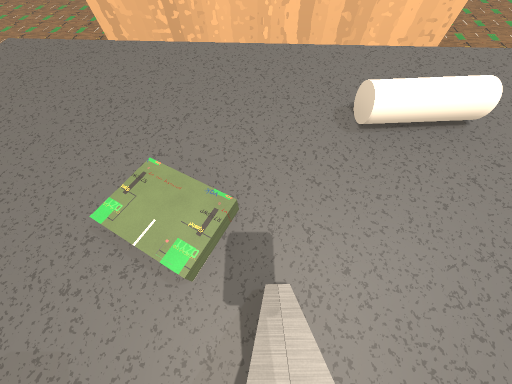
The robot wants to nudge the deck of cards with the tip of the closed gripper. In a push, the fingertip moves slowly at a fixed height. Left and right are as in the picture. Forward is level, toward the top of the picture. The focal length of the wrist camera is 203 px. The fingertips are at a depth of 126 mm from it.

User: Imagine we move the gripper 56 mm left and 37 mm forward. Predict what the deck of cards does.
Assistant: It slides along with almost no turn.

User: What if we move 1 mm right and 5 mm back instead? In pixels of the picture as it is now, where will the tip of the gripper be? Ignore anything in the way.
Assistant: [278, 300]

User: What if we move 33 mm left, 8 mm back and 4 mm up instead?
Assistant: [221, 304]
